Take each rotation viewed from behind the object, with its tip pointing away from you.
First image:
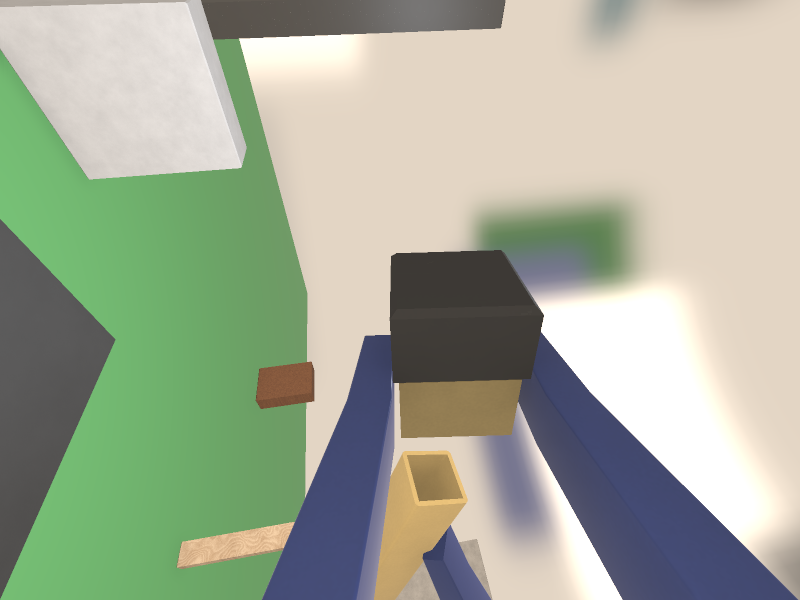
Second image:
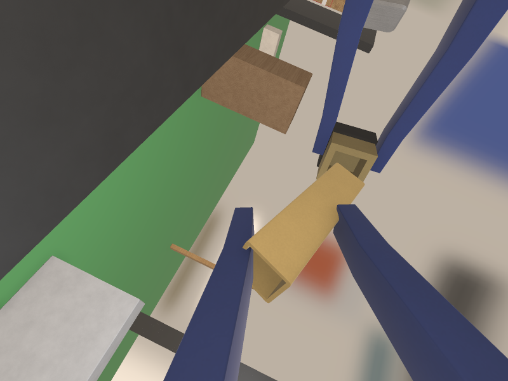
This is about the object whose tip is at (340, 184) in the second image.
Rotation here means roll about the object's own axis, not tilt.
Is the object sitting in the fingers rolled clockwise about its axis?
Yes
